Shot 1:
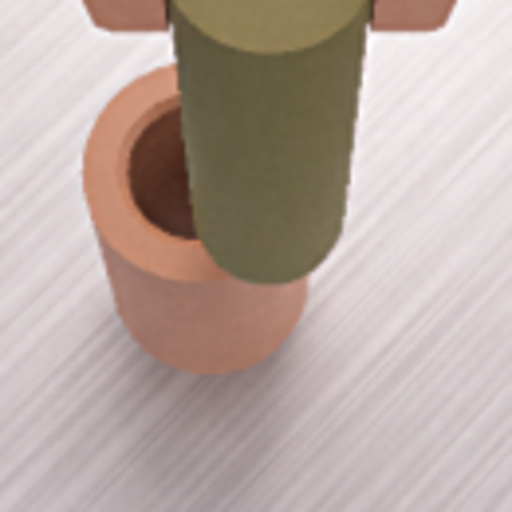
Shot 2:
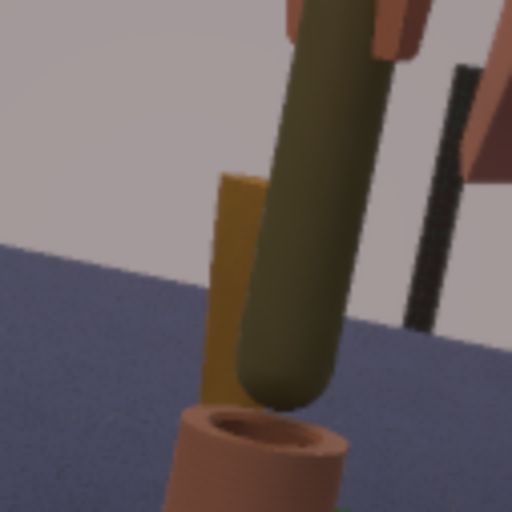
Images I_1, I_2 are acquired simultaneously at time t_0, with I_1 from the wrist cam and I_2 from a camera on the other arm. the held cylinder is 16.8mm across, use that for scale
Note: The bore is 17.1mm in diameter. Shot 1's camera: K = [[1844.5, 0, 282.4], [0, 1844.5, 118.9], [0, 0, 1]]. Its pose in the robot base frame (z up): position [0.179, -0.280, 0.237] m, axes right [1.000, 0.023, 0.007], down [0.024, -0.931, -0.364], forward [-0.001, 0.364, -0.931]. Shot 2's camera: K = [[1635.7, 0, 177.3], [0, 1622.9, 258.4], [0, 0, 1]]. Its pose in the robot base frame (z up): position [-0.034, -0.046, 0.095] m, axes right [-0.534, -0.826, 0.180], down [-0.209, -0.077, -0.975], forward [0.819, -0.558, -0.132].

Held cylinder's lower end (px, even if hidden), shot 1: (269, 232)
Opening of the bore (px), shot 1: (199, 168)
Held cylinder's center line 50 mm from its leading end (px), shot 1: (269, 59)
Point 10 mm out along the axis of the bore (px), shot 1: (196, 137)
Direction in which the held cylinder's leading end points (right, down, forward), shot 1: [-0.01, 0.36, 0.93]
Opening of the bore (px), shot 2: (265, 429)
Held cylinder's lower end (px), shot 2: (275, 409)
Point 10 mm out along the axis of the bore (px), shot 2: (276, 369)
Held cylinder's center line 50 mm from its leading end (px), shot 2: (332, 117)
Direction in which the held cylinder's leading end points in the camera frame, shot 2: [-0.18, 0.97, 0.13]
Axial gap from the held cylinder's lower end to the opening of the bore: 1 mm
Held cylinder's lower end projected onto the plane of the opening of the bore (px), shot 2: (274, 415)
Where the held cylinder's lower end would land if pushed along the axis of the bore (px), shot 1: (269, 235)
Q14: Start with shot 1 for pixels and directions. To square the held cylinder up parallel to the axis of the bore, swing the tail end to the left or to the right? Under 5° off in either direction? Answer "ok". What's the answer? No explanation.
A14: ok
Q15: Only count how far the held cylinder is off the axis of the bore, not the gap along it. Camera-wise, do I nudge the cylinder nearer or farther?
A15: farther
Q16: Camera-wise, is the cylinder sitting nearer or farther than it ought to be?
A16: nearer
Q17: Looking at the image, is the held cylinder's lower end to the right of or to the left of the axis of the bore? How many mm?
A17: Right, 8 mm
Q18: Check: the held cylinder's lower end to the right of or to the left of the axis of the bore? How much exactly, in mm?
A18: Right, 8 mm
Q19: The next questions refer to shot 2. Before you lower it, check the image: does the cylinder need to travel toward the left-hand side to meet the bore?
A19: Yes
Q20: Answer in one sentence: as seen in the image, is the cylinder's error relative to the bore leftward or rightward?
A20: Its error is rightward.
